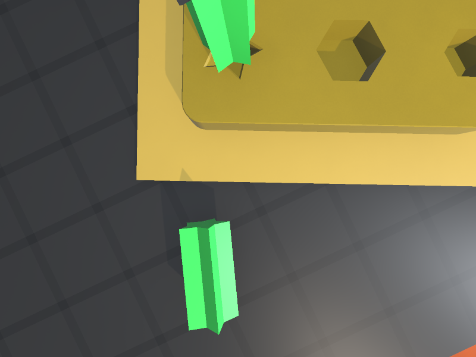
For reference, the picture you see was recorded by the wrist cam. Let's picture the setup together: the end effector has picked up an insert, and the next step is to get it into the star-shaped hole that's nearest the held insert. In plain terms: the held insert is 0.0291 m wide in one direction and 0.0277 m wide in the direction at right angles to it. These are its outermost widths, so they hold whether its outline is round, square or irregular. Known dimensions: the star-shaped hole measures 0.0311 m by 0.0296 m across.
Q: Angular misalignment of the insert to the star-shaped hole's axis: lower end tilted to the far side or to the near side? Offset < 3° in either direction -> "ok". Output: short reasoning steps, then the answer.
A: Lower end at [230, 46]
30 mm back along its center line: [221, 3]
If it were straight, that would be at [227, 3]
The difference has a component of 0.4 px to the far side
At about 2.44 px/mm, that's 0.4 / 2.44 = 0.2 mm
Its tail end leans asin(0.2 / 30) = 0° that way
=> ok
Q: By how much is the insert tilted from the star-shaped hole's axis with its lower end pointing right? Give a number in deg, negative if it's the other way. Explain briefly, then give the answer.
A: Lower end at [230, 46]
30 mm back along its center line: [221, 3]
If it were straight, that would be at [227, 3]
The difference has a component of 6.5 px left
At about 2.43 px/mm, that's 6.5 / 2.43 = 2.7 mm
Its tail end leans asin(2.7 / 30) = 5° that way, so its lower end points right
=> +5
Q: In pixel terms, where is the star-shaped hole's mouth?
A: [230, 48]
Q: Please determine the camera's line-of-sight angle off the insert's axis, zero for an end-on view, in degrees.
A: 31°
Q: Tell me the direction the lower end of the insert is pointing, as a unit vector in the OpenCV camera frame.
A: [0.09, 0.00, 1.00]
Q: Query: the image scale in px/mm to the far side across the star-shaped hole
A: 1.8
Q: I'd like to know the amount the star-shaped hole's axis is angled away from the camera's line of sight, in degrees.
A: 30°
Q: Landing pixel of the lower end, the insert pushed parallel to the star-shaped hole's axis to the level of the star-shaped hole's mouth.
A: [230, 48]
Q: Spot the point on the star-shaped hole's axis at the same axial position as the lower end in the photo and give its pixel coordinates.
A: [230, 46]
